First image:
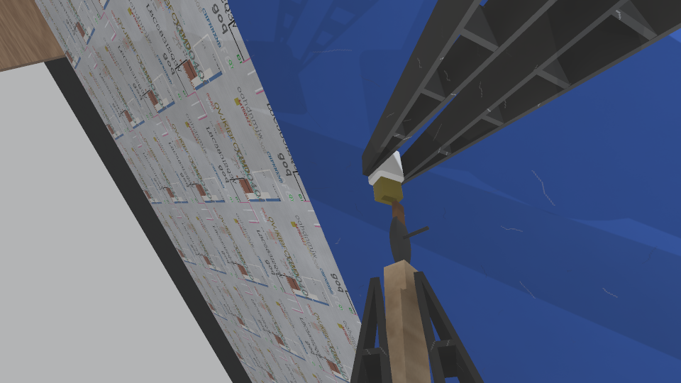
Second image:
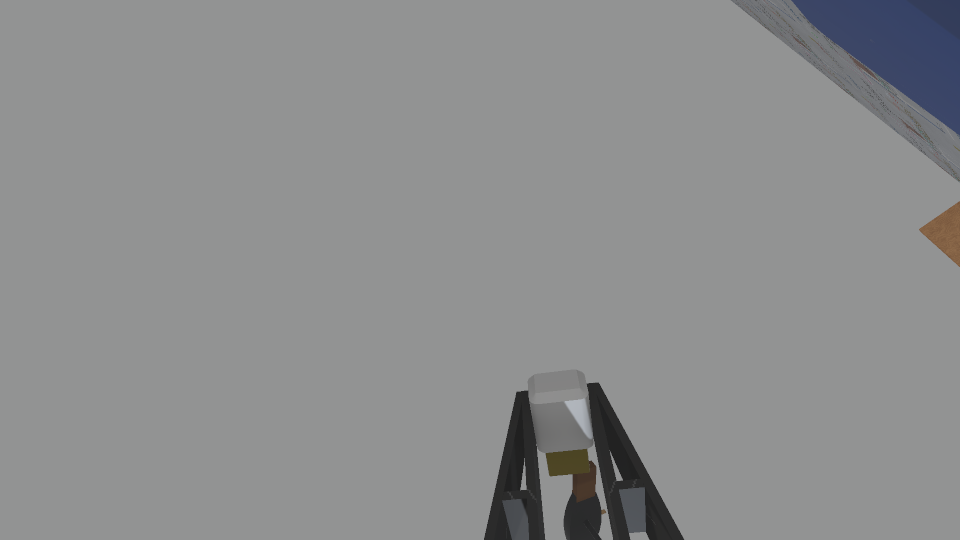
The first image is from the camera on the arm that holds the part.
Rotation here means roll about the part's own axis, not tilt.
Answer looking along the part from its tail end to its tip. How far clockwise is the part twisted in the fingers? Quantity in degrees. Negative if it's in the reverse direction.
-29

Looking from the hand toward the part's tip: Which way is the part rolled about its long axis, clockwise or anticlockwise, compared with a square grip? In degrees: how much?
Anticlockwise, 29 degrees

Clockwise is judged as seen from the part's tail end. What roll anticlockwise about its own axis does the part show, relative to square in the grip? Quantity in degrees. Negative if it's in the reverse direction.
29

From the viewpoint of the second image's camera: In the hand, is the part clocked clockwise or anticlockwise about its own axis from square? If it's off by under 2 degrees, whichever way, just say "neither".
Clockwise
